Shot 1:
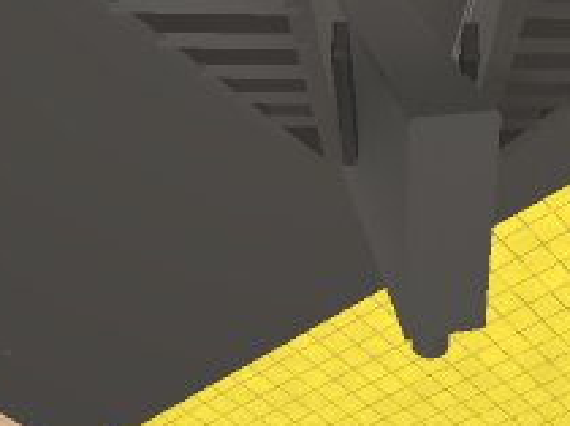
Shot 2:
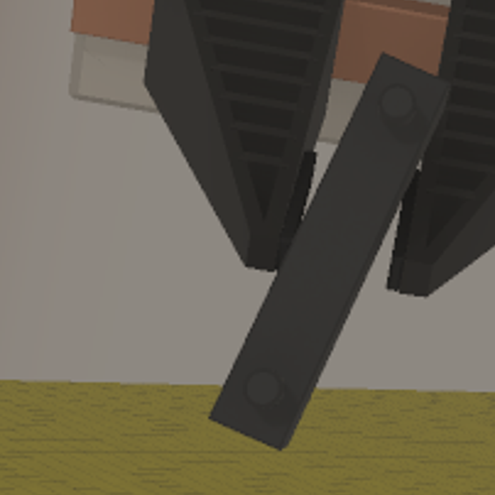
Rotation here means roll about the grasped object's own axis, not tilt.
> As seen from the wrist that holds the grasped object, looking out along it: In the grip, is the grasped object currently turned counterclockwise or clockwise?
counterclockwise
